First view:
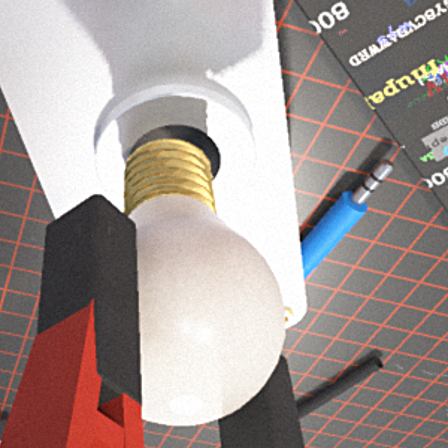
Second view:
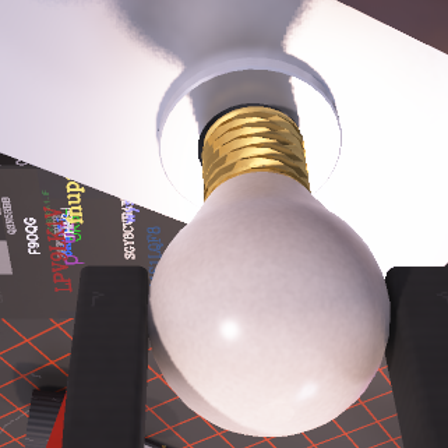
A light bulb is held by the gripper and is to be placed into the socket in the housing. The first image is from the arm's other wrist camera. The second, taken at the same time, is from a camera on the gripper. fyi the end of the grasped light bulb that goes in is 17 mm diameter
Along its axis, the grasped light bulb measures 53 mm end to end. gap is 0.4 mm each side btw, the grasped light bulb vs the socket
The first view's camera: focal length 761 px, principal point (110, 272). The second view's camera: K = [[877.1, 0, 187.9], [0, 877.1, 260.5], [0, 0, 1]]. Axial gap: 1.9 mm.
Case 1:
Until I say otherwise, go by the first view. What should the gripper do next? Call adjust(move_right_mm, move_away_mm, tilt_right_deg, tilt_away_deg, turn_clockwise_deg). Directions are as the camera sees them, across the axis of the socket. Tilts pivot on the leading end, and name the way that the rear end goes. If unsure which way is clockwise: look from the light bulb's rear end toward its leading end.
adjust(1.6, -0.9, -3, 2, 0)
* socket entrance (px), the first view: (174, 162)
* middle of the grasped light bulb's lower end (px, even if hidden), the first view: (166, 173)
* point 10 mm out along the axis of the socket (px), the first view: (175, 197)
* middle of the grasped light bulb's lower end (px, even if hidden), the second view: (252, 146)
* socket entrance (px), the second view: (250, 148)
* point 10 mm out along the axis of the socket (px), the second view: (253, 185)
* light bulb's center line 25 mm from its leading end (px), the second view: (261, 252)
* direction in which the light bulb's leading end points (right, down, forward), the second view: [0.00, -0.71, 0.71]
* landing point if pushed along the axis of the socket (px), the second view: (252, 139)
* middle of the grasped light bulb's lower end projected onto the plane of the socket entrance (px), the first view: (166, 166)
